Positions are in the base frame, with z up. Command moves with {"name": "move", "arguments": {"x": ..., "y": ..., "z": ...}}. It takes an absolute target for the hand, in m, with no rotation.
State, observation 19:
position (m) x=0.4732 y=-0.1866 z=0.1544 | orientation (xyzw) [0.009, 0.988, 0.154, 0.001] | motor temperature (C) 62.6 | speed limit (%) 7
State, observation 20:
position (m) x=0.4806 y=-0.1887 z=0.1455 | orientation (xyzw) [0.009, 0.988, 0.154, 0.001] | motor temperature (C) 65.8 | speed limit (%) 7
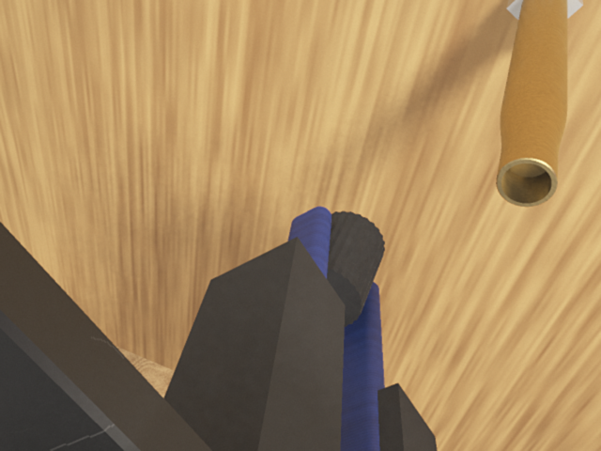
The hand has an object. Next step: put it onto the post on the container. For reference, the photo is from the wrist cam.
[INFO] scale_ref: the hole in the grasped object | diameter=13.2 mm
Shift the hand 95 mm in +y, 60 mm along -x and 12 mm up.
{"name": "move", "arguments": {"x": 0.4206, "y": -0.0937, "z": 0.1575}}
